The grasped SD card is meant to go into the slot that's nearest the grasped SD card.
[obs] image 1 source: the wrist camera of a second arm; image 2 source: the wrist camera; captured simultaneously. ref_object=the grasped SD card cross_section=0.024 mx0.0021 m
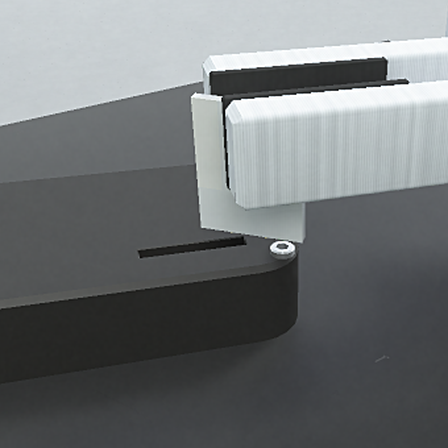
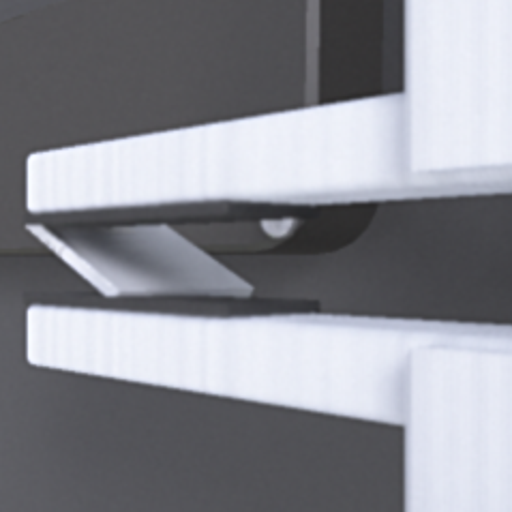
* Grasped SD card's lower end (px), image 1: [252, 233]
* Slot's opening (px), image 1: [192, 246]
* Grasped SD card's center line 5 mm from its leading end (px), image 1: [251, 214]
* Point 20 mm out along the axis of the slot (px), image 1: [187, 172]
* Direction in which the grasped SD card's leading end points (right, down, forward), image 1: [-0.04, 0.82, 0.57]
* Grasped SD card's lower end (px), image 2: [200, 256]
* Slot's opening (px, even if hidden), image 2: [186, 184]
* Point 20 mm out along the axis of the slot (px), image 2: [115, 176]
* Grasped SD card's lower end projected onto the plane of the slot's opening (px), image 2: [237, 258]
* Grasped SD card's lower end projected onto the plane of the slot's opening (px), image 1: [253, 271]
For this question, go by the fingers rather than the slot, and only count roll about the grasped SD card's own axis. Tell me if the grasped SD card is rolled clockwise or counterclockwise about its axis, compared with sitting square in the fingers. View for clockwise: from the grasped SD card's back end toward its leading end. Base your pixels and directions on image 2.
Clockwise
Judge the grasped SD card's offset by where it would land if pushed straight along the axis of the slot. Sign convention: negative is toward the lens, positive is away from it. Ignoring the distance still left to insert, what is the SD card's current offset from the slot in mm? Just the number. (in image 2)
-13.2
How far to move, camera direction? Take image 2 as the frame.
13.2 mm away from the camera.
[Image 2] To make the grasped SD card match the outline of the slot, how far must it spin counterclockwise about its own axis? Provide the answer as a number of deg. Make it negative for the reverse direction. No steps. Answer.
31
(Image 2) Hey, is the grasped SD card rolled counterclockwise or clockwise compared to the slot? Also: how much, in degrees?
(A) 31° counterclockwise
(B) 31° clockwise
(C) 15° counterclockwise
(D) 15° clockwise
B
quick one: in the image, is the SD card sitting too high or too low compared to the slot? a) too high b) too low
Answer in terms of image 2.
b
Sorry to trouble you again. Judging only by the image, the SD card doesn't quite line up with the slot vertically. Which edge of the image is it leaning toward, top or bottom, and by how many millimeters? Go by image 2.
Bottom, 13.5 mm
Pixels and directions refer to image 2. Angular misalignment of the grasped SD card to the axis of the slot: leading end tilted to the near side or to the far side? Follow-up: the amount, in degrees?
1° to the near side
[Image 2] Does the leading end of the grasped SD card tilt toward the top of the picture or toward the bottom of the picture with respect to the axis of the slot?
Up
